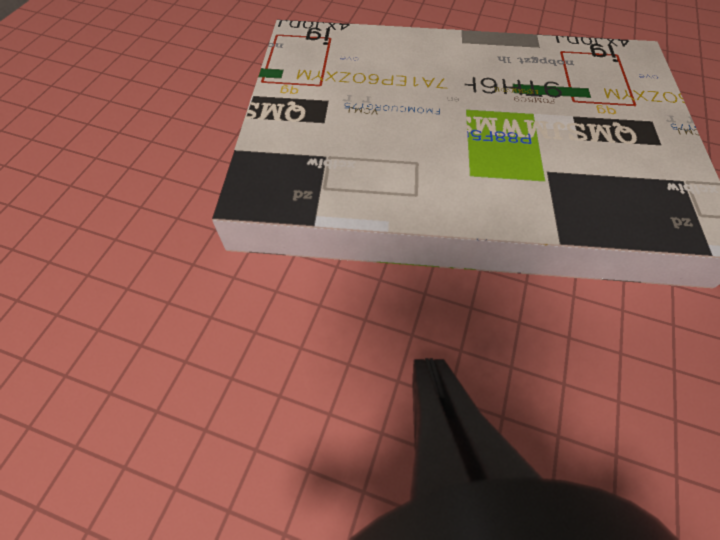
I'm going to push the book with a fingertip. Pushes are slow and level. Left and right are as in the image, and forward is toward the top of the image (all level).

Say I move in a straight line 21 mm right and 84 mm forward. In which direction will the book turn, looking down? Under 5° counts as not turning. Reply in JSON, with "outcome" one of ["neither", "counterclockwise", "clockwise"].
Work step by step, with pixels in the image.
The push goes from (428, 370) to (464, 167).
In the image, it goes mostly up.
The center of mass is at (464, 135). Projected to the push's height, it's at (467, 125).
The push's line passes through the center of mass.
Pushing up, through the center of mass, slides it with almost no turn.
Answer: {"outcome": "neither"}

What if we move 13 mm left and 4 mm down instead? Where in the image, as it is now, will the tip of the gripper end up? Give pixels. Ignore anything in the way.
(384, 374)

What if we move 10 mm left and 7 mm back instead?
(396, 392)
